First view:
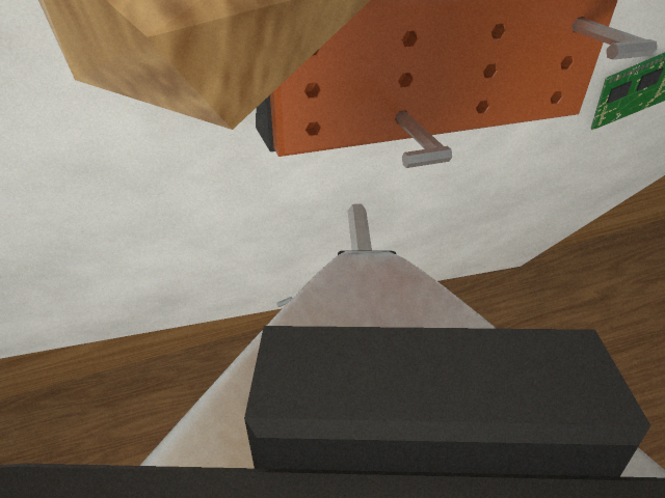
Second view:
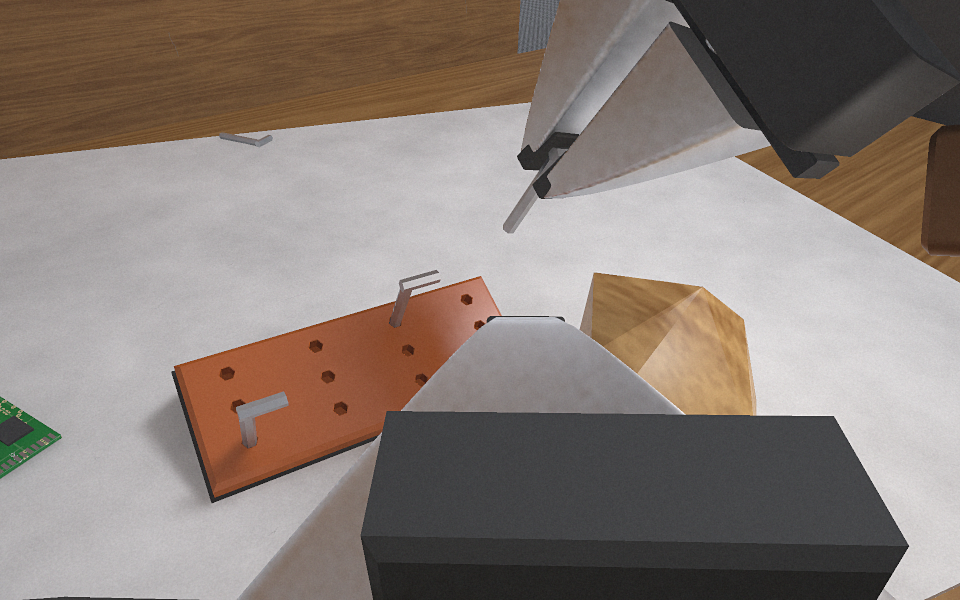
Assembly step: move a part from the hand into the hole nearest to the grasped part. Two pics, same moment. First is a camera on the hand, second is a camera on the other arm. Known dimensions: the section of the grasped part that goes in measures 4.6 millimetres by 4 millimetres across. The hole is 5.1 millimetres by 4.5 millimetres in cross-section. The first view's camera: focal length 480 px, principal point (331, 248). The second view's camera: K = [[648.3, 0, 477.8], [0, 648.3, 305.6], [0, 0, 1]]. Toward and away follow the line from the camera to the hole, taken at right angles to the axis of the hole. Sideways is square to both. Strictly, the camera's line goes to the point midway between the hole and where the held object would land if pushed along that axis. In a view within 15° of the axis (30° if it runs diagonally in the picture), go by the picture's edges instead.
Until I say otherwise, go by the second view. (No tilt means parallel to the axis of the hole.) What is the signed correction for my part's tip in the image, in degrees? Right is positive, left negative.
6°
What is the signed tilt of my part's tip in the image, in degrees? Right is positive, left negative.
-6°
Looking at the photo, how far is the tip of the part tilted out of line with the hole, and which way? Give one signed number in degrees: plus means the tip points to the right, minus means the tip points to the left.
-6°
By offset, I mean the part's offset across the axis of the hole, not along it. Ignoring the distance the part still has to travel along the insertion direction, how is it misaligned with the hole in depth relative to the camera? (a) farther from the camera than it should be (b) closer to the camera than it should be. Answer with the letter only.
a
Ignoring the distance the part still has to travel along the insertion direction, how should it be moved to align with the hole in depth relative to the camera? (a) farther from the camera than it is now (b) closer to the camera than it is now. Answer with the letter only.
b
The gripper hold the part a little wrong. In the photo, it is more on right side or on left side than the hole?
Right side
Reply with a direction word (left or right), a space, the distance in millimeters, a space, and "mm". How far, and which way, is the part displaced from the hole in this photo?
right 2 mm
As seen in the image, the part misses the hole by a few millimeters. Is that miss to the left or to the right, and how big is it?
To the right, 2 mm
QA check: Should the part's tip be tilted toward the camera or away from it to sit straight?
The tip should be tilted 15° away from the camera.
